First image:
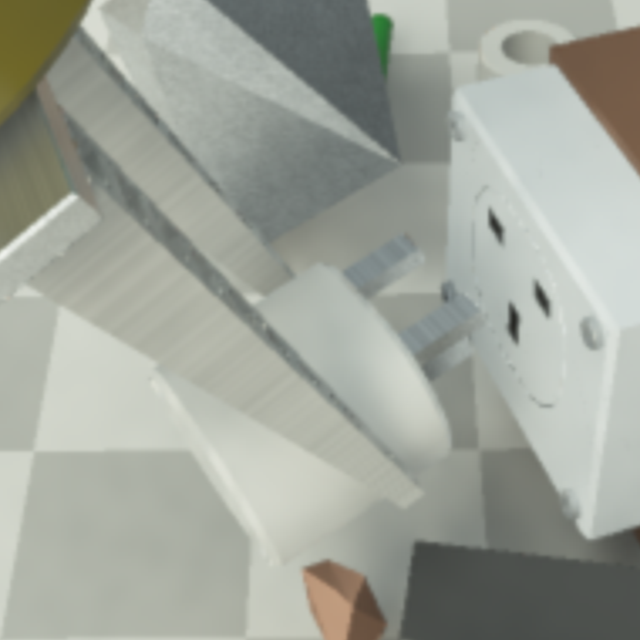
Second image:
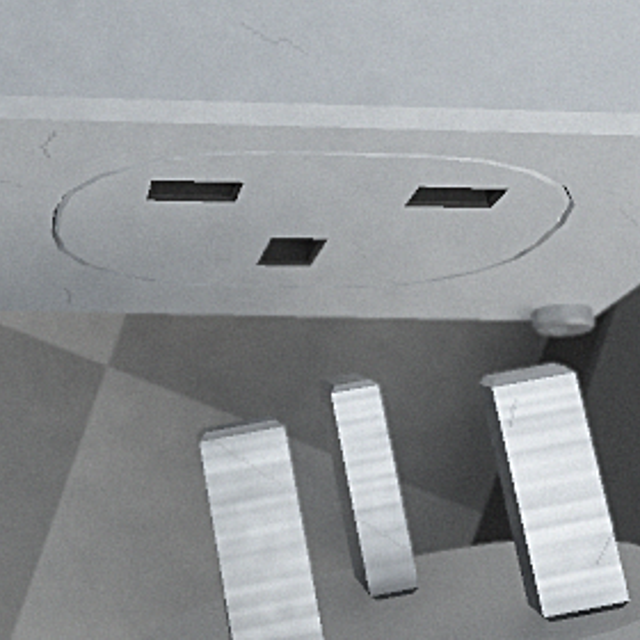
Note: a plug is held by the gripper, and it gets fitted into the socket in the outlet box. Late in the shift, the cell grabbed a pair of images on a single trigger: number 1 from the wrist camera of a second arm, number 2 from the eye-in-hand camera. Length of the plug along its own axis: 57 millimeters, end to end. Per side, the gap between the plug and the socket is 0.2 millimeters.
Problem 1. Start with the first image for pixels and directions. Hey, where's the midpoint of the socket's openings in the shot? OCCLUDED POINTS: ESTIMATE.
(515, 297)
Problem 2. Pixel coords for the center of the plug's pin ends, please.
(456, 308)
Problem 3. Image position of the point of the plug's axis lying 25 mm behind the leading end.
(350, 378)
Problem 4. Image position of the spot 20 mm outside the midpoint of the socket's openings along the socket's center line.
(422, 321)
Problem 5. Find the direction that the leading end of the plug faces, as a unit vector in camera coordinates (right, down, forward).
[0.83, -0.53, 0.19]
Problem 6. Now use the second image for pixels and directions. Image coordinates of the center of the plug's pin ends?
(360, 386)
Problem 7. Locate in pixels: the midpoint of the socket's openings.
(305, 228)
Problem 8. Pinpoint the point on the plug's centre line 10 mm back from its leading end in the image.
(387, 520)
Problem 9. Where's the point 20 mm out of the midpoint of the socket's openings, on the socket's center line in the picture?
(321, 473)
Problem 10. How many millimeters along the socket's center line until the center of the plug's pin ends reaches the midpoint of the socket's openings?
14.1 mm
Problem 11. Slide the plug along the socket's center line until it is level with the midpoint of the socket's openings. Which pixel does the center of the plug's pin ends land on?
(346, 214)
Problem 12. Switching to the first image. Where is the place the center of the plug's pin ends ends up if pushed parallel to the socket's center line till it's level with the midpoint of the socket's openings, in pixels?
(522, 291)
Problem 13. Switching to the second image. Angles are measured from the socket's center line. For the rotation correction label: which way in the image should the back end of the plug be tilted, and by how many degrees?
Left, 7°
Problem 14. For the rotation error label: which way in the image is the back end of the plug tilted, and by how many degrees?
Right, 7°
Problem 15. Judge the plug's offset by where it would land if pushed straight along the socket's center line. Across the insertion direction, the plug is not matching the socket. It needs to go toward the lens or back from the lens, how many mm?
Back from the lens, 3.5 mm.
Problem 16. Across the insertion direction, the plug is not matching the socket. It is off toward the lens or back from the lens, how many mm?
Toward the lens, 3.5 mm.
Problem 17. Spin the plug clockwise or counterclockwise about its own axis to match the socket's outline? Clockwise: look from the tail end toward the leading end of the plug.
clockwise
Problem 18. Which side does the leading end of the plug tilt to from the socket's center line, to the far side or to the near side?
near side
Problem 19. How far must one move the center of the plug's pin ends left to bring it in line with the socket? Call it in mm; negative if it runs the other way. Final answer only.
3.7
